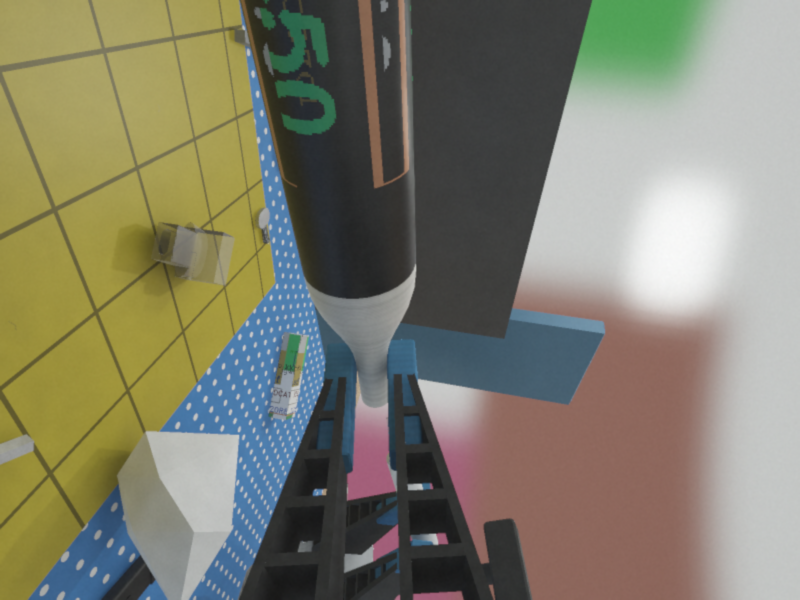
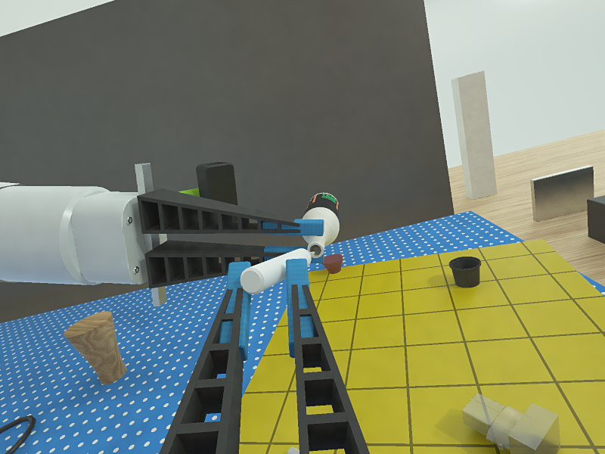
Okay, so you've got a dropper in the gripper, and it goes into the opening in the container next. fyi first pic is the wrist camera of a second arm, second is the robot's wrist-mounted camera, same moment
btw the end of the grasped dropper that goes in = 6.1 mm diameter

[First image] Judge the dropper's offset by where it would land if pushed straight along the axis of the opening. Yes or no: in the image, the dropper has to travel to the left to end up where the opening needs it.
Yes

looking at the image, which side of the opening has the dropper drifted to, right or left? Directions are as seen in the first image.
right

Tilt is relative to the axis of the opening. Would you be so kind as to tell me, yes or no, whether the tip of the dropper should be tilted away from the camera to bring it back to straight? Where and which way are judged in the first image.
No

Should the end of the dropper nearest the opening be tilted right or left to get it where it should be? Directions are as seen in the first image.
right

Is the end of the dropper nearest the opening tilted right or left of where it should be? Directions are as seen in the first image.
left
